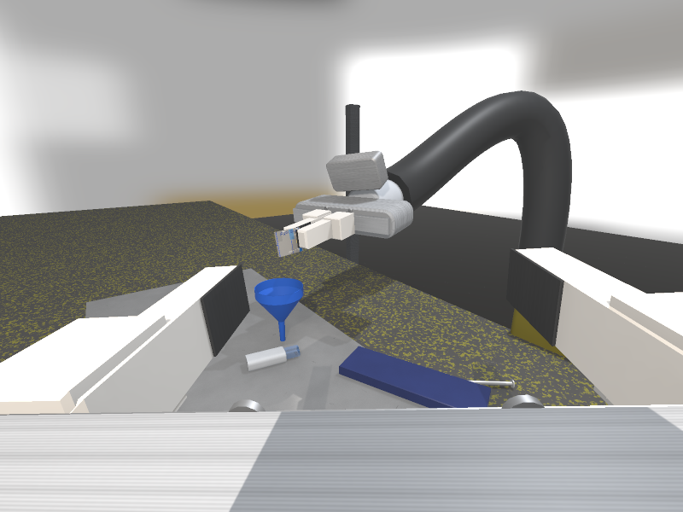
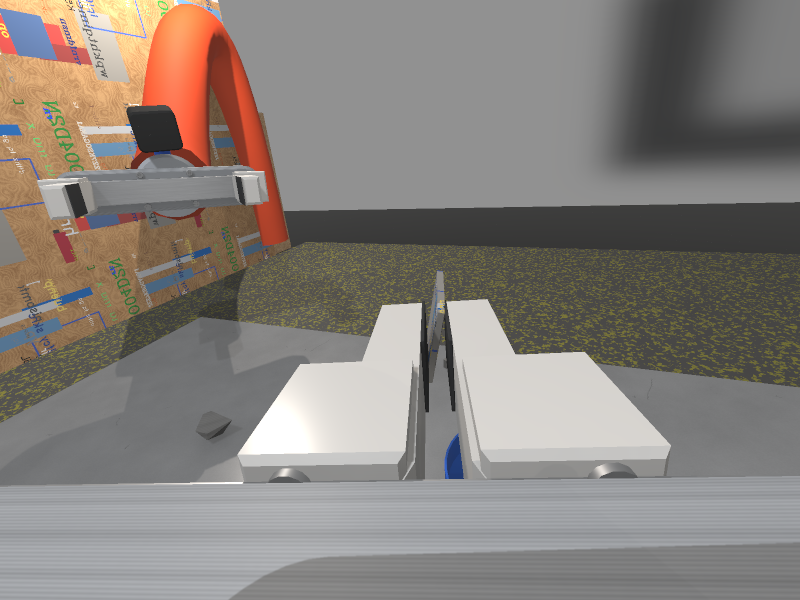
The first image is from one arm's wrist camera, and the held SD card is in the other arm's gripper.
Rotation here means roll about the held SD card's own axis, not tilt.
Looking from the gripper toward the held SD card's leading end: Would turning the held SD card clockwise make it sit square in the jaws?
no
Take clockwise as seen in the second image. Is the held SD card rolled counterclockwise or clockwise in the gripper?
clockwise
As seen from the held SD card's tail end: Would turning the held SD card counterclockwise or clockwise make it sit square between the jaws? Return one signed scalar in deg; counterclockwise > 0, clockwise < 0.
+11
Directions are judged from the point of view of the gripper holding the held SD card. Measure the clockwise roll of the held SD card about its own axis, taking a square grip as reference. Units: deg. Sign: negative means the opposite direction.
+11
